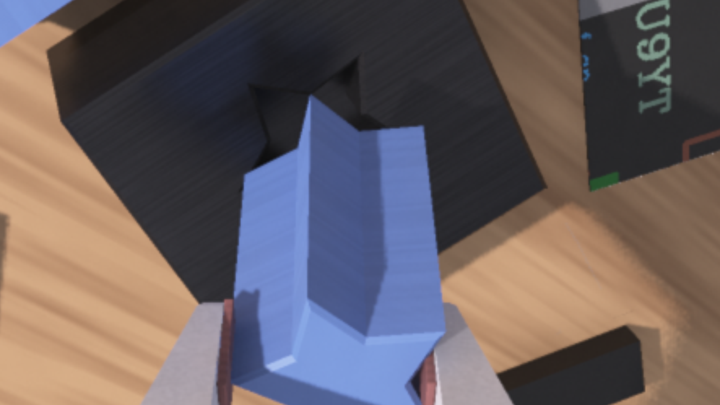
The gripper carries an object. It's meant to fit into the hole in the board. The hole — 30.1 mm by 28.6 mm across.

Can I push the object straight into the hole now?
No. Swing the object's tail end 15 deg right and 10 deg up in the image, pivoting on its tip. Turn it 27 deg counterclockwise, as seen from its tail end. Move the object 1.0 mm right and 2.1 mm down in the image. Then guide it straight in.
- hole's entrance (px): (320, 142)
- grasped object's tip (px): (341, 172)
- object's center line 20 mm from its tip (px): (342, 250)
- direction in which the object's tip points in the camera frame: [0.00, -0.70, 0.72]
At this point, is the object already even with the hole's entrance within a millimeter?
no
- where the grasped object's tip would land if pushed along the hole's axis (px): (314, 132)
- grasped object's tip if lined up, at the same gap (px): (347, 183)
